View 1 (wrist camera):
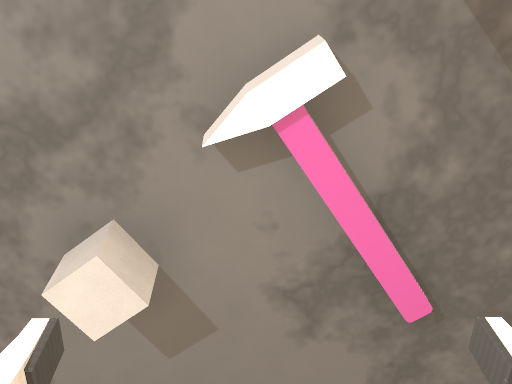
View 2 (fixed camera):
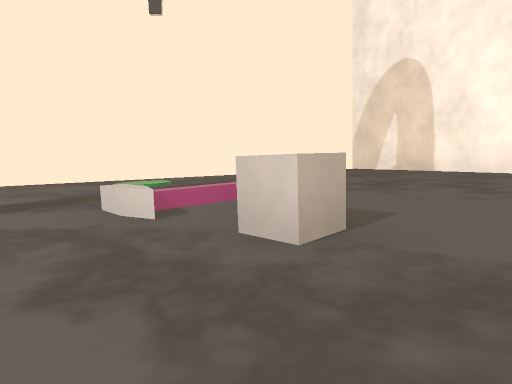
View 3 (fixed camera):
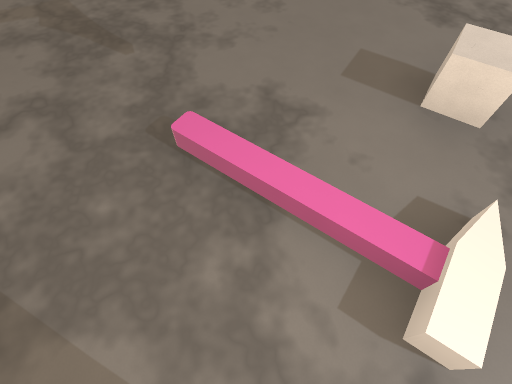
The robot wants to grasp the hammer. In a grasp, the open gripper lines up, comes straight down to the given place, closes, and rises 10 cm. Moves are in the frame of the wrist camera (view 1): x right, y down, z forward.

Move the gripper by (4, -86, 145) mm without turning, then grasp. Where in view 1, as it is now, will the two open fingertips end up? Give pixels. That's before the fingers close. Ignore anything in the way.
(171, 100) and (365, 103)

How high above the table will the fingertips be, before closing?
5 mm

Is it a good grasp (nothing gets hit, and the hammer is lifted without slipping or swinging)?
Yes.

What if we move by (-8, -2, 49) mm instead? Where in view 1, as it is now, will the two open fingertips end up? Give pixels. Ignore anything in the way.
(92, 289) and (391, 288)

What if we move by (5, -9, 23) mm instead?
(108, 282) and (456, 282)

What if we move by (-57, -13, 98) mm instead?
(18, 244) and (255, 244)
